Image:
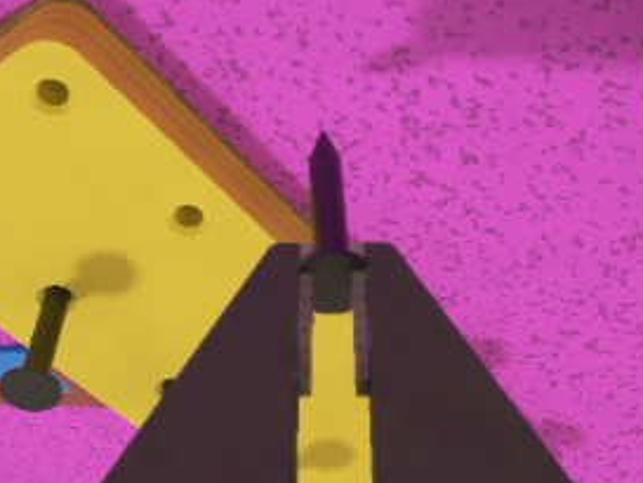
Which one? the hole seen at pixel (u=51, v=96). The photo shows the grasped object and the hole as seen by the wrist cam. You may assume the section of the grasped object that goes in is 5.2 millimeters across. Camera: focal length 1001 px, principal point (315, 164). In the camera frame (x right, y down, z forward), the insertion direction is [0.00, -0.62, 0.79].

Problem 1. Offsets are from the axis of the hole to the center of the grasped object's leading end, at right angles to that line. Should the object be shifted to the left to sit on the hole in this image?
Yes
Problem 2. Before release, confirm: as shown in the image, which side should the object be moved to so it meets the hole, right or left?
Left
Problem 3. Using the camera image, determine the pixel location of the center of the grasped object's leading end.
(322, 131)
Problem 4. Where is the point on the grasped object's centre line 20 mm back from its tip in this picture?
(328, 213)
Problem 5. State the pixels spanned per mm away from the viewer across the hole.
4.8
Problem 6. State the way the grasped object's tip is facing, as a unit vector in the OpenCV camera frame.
[-0.03, -0.61, 0.79]
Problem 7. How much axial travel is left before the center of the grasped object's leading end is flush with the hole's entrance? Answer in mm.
9.5 mm
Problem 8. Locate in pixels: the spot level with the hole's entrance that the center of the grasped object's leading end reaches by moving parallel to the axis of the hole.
(322, 98)
